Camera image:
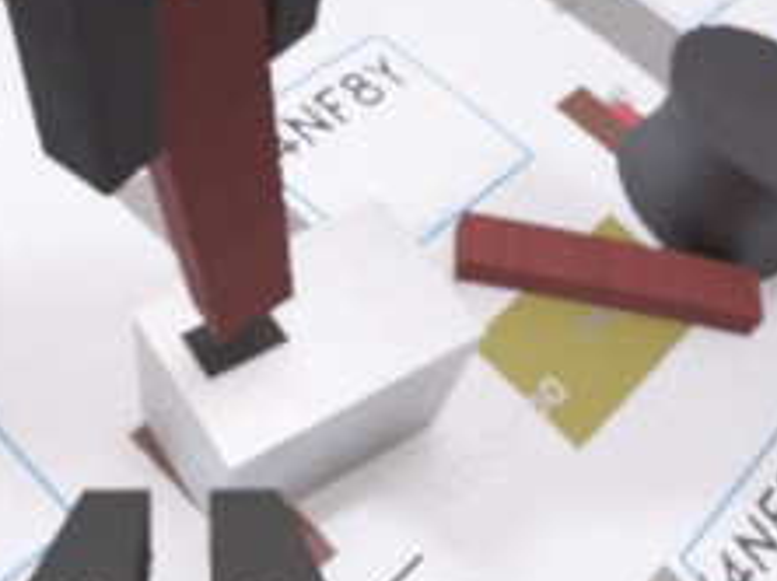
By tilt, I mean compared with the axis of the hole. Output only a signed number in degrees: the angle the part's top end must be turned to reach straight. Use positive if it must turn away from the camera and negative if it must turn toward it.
7
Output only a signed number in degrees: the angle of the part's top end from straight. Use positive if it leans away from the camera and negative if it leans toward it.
-7
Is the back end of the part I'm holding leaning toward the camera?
Yes.
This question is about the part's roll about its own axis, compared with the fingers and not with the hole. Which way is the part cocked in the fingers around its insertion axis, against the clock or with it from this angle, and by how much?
With the clock, 17°
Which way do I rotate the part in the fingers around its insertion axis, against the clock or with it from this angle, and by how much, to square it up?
Against the clock, 17°
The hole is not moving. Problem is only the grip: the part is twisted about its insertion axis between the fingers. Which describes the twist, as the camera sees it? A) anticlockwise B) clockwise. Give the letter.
B
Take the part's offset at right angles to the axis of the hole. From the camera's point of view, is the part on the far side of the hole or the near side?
The far side
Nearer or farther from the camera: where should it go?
nearer
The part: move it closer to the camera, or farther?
Closer
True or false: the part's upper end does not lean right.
true
